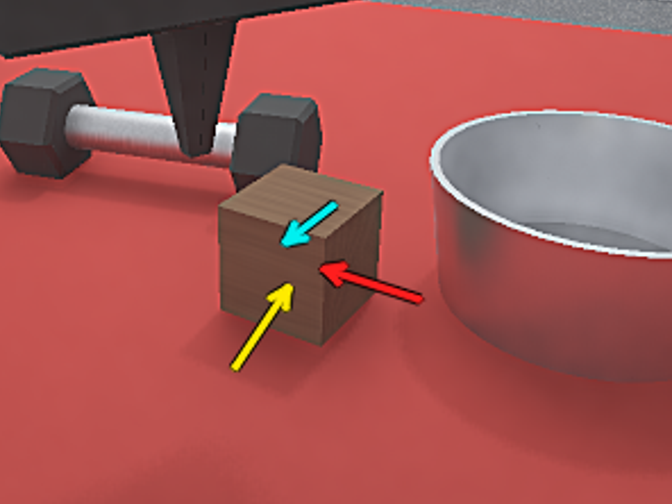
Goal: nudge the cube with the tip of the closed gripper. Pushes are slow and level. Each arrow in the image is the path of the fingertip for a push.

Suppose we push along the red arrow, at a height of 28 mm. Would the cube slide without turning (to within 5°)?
No

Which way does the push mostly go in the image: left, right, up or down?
left
